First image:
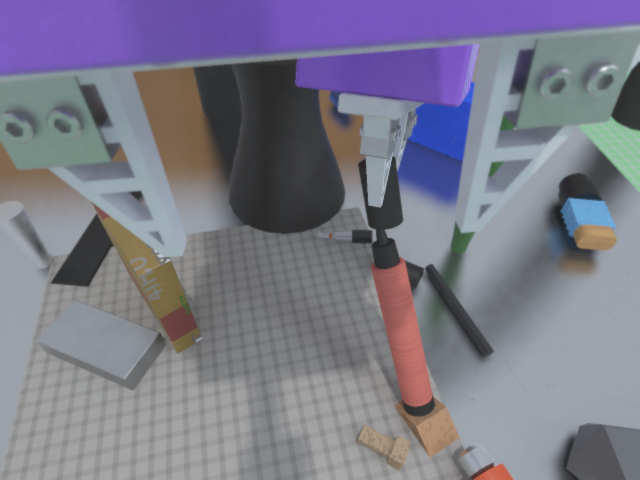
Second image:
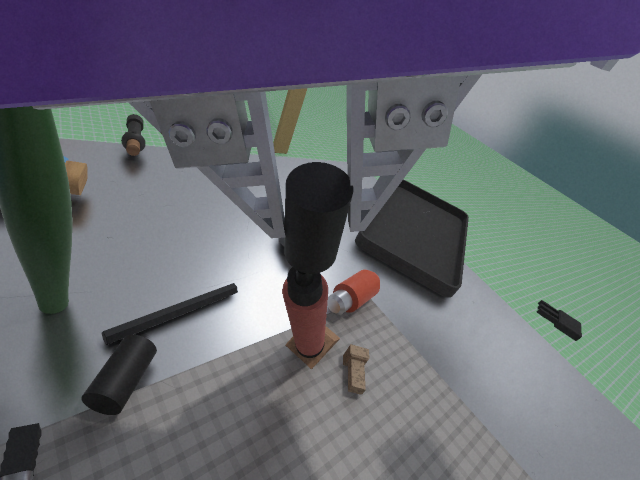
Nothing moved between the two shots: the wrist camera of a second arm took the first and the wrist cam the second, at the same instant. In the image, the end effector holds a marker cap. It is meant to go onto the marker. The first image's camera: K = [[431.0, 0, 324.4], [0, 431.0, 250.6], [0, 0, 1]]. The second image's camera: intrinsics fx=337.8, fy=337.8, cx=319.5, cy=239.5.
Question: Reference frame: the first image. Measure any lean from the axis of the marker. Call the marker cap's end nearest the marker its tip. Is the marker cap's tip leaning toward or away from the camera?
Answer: It's leaning away from the camera.

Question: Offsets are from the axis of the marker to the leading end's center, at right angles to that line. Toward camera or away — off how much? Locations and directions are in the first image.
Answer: 4 mm toward the camera.

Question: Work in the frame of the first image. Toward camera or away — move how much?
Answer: 4 mm away from the camera.

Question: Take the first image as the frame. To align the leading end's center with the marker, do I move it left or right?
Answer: Left

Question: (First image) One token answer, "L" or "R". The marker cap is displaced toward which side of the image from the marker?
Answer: R
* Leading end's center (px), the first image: (385, 222)
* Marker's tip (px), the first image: (379, 228)
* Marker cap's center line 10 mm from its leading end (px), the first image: (382, 203)
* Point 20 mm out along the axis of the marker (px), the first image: (371, 190)
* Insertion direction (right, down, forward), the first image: [0.25, 0.91, 0.34]
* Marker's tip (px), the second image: (303, 268)
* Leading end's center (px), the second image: (310, 251)
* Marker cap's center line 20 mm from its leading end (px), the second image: (316, 212)
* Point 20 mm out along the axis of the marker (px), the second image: (300, 239)
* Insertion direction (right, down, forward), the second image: [-0.01, 0.48, 0.88]
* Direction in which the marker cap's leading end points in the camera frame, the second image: [-0.10, 0.56, 0.82]
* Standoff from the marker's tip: 4 mm
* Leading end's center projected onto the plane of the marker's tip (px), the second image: (310, 256)
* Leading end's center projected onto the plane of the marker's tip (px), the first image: (387, 229)

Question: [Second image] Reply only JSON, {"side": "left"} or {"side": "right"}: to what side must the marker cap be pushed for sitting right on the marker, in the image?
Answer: {"side": "left"}

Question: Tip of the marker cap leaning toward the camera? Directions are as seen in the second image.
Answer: Yes
